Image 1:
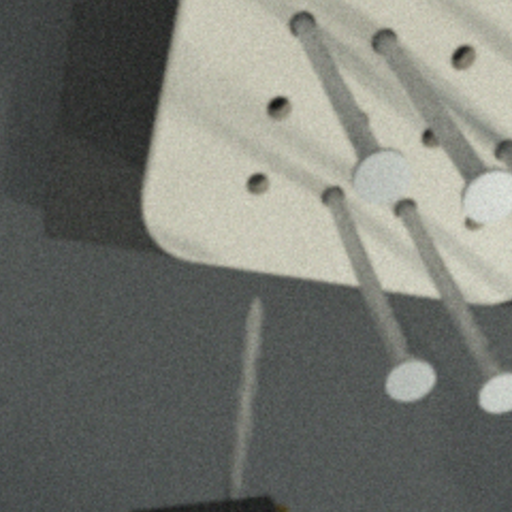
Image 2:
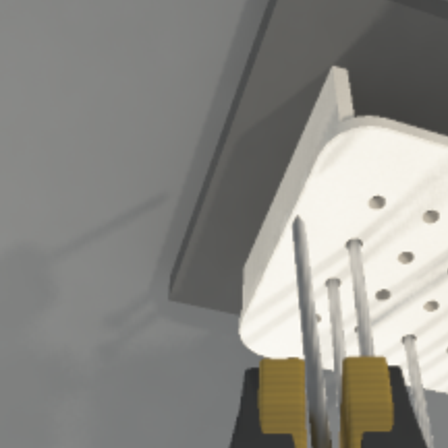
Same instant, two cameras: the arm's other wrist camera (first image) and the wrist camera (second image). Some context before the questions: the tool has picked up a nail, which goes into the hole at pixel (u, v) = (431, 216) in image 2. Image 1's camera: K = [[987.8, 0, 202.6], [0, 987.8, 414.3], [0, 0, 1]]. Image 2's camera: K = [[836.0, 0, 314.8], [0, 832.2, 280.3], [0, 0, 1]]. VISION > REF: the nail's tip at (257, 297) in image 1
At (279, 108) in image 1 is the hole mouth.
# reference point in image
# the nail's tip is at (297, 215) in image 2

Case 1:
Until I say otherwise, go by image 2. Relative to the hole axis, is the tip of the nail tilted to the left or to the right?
Left
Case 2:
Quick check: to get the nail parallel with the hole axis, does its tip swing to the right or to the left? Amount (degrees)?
Right, 3°
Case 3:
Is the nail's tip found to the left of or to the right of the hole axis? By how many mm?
Left, 24 mm
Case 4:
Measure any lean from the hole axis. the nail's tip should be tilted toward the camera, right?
yes
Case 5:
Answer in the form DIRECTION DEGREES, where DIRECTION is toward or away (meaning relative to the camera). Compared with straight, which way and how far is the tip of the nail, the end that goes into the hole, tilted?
away 11
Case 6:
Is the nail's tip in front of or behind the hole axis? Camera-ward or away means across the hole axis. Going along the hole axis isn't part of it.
In front
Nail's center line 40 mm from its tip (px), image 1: (234, 490)
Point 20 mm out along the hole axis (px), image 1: (305, 175)
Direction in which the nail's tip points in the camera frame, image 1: [0.11, -0.64, 0.76]
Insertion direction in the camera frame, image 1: [-0.09, -0.63, 0.77]
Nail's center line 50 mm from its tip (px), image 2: (317, 406)
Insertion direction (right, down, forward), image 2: [-0.05, -0.71, 0.71]
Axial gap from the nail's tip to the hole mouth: 6 mm
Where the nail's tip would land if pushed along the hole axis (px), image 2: (296, 194)
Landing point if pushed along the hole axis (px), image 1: (252, 276)
